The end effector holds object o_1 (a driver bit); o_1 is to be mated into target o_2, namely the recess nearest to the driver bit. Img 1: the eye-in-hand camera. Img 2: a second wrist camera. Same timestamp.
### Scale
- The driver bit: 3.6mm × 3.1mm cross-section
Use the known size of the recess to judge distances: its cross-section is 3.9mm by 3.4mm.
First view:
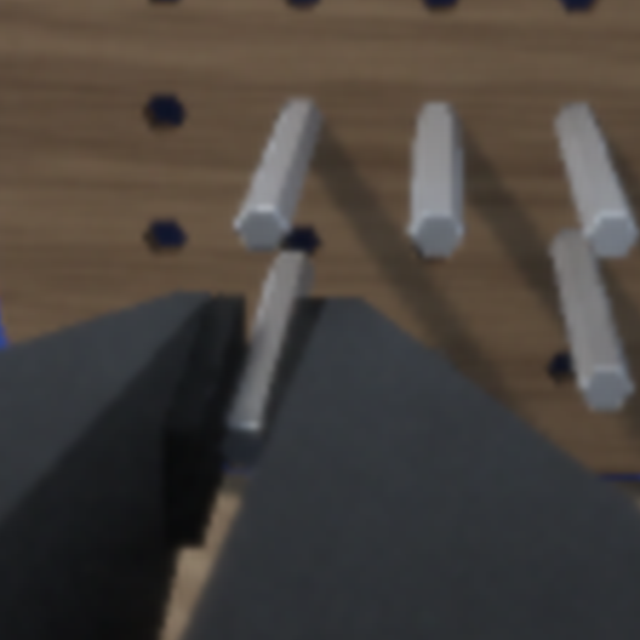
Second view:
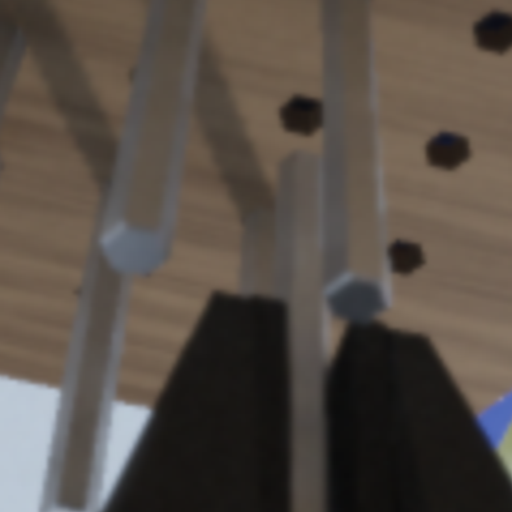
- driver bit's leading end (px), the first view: (293, 268)
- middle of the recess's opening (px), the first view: (300, 243)
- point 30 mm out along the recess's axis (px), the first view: (266, 367)
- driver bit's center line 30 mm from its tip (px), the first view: (256, 403)
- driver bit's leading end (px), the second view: (302, 167)
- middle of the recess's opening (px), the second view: (302, 115)
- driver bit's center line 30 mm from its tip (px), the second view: (300, 492)
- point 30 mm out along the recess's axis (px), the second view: (300, 402)
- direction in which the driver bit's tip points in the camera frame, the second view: [-0.08, -0.57, 0.82]
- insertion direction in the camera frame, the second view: [-0.08, -0.57, 0.82]
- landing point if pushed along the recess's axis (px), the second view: (303, 114)
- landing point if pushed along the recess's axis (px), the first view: (300, 244)
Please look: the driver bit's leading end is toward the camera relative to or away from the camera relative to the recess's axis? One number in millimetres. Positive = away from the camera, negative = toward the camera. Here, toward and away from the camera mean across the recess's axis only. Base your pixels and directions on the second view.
-0.1
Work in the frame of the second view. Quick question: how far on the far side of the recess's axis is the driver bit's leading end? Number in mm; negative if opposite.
-0.1
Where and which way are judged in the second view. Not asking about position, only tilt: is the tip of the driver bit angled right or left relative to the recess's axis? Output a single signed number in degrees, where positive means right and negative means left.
0.0
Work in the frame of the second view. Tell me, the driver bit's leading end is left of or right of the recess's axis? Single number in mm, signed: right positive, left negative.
0.0
